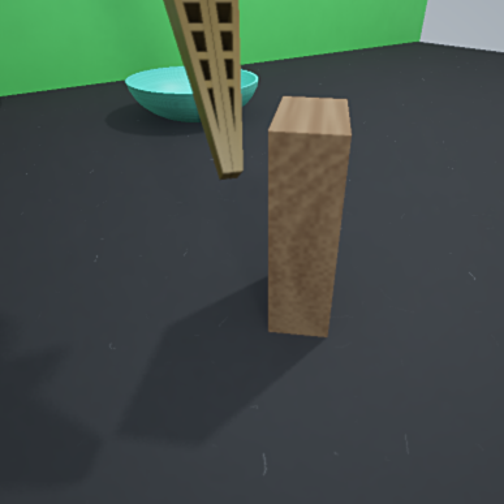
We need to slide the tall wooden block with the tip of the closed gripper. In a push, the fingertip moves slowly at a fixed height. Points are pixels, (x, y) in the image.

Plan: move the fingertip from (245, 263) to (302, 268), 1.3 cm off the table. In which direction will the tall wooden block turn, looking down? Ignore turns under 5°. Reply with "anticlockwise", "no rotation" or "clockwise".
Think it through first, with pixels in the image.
In the image, it goes mostly right.
The center of mass is at (306, 220). Projected to the push's height, it's at (302, 282).
The push's line passes above the center of mass.
Pushing right, above the center of mass, turns it clockwise.
Answer: clockwise
